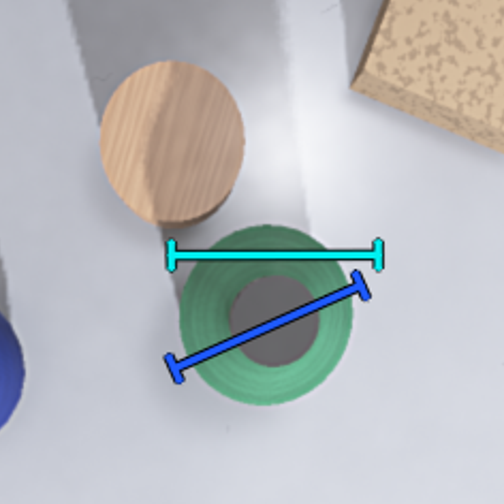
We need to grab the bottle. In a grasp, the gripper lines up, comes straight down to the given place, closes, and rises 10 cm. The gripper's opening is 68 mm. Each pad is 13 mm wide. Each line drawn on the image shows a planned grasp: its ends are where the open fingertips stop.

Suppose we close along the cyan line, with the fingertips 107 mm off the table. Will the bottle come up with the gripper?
No
